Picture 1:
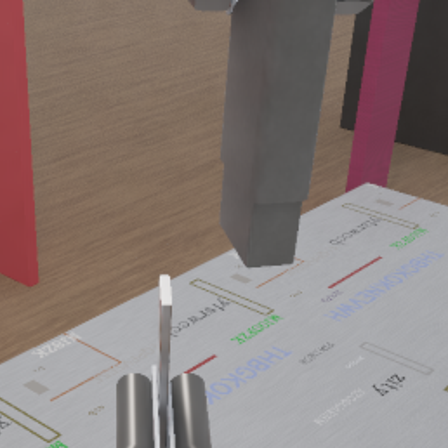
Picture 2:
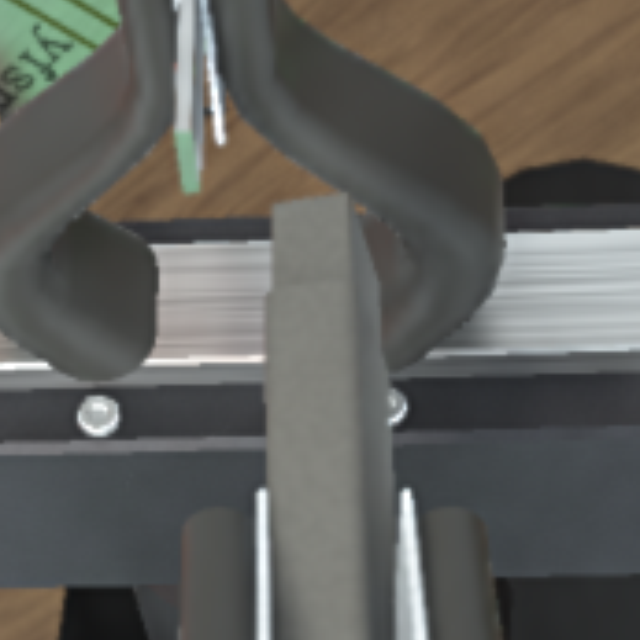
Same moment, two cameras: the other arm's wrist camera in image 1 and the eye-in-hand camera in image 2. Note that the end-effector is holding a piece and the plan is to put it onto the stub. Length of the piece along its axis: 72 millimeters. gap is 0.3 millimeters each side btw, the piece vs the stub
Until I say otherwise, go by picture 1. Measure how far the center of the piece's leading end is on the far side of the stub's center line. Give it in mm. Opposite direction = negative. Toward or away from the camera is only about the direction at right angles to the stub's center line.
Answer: 0

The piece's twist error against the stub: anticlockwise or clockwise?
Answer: The twist error is anticlockwise.

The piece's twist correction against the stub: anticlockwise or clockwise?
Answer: The twist correction is clockwise.

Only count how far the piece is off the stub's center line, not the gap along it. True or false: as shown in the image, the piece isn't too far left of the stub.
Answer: True

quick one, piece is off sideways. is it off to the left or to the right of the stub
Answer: to the right

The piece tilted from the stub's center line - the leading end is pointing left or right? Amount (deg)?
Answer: 0°

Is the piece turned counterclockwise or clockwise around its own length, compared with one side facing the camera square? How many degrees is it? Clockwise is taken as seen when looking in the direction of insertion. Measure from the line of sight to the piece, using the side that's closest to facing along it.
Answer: counterclockwise, 20°

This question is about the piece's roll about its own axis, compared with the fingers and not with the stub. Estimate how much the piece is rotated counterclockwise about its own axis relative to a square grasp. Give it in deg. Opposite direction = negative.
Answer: 14

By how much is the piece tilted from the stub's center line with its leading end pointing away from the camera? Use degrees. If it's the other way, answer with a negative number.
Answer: 0
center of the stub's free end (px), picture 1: (165,289)
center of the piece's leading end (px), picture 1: (254,243)
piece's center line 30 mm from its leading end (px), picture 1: (281,3)
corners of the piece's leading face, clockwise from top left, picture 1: (218,223), (263,220), (294,265), (245,269)
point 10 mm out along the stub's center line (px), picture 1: (167,224)
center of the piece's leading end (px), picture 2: (326,244)
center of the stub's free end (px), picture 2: (187,162)
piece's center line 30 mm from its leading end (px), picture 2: (334,565)
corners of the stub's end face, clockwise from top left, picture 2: (174,131), (191,130), (200,192), (183,193)
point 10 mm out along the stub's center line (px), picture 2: (185,259)
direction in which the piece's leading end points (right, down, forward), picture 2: [0.00, -0.89, 0.45]
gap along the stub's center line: 8 mm
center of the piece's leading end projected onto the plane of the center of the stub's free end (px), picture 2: (325,168)
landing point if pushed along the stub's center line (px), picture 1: (249,295)
